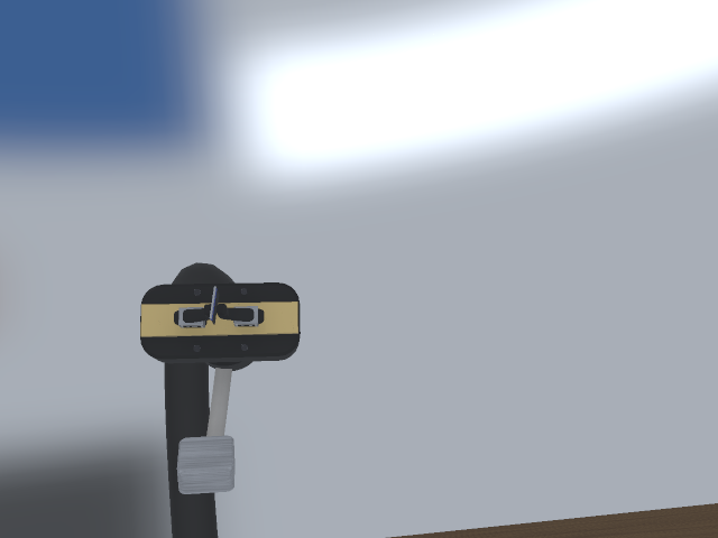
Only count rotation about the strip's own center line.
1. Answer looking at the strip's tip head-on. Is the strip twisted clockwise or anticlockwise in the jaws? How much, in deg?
8.1 degrees clockwise
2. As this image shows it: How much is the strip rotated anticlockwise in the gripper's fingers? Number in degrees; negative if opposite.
-8.1
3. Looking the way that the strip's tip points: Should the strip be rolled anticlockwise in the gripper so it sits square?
no
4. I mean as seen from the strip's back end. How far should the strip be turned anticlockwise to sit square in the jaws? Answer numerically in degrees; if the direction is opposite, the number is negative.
-8.1
